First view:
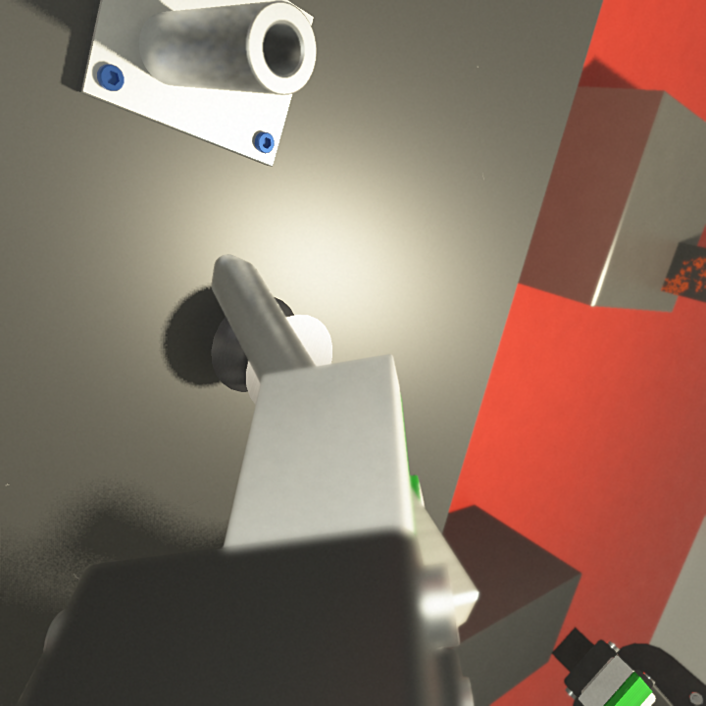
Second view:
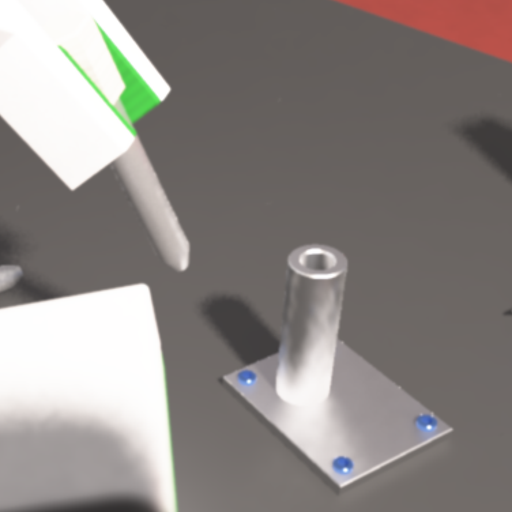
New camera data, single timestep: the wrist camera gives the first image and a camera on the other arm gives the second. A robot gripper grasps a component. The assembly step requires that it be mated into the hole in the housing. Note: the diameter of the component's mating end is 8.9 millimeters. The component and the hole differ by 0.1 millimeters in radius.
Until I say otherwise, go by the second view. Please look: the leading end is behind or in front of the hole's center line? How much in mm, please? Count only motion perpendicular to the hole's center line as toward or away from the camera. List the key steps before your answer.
The second view: leading end at [180, 265], hole at [317, 259]
The first view: leading end at [226, 264], hole at [283, 49]
Let g be the gap along the axis, d the offset away from the second view's camera, and s the offset to the right in the second view
s ≈ -37.3 mm
In the second view it looks -4.6 mm out along the axis: 0.83 g + 0.56 d + 0.04 s = -4.6
In the first view it looks 36.2 mm across the axis (down is positive): -0.89 d - 0.46 s = 36.2
Solving: g = 10.7 mm, d = -21.4 mm
Answer: 21.4 mm in front
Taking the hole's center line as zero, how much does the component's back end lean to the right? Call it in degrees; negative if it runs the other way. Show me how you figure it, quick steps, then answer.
Leading end at [180, 265]
50 mm back along its center line: [106, 116]
If it were straight, that would be at [181, 87]
The difference has a component of 71.3 px to the left
At about 4.27 px/mm, that's 71.3 / 4.27 = 16.7 mm
Its back end leans asin(16.7 / 50) = 20° that way, so its leading end points to the right
Answer: -20
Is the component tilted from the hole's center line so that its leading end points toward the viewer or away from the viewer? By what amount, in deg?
10 degrees away
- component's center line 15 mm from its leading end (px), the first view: [253, 312]
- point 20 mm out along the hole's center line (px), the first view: [350, 49]
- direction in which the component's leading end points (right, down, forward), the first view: [-0.44, -0.65, 0.62]
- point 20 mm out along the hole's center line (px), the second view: [325, 198]
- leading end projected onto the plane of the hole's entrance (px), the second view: [179, 297]
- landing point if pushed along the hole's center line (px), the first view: [198, 252]
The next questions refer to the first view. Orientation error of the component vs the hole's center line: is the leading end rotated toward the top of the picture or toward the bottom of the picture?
up
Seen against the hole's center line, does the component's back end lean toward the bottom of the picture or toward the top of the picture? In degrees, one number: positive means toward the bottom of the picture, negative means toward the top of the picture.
20
